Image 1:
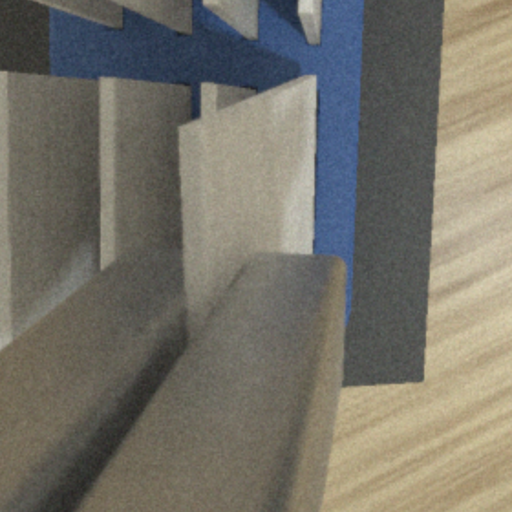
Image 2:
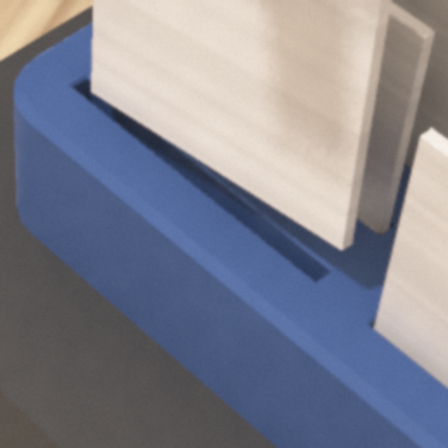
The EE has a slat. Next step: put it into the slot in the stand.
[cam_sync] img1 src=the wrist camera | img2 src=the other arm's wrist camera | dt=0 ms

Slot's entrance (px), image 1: (307, 205)
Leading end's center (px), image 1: (309, 193)
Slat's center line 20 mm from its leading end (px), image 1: (292, 222)
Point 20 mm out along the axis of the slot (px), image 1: (303, 223)
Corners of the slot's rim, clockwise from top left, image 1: (304, 90), (318, 90), (310, 315), (297, 315)
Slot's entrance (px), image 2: (196, 173)
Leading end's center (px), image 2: (214, 164)
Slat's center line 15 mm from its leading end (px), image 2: (221, 87)
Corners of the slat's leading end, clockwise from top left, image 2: (91, 93), (101, 88), (350, 244), (340, 250)
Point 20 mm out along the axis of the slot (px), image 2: (204, 86)
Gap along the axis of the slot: 6 mm
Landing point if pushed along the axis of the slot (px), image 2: (211, 189)
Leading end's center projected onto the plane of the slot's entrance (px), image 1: (310, 188)
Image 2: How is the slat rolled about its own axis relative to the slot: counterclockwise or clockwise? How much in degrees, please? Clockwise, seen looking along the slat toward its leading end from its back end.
0 deg
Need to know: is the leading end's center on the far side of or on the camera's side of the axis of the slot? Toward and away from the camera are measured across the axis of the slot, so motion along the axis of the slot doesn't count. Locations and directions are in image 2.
Camera's side
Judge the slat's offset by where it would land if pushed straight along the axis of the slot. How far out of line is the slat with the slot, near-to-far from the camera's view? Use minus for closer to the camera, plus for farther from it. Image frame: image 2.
-3 mm
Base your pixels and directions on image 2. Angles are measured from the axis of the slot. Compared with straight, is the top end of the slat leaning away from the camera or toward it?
Away
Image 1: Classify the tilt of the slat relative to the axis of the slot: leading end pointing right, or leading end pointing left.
Right
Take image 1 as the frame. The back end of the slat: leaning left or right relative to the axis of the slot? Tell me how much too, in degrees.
8 deg left
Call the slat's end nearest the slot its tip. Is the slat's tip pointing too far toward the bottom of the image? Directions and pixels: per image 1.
No
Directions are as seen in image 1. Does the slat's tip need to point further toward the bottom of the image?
Yes
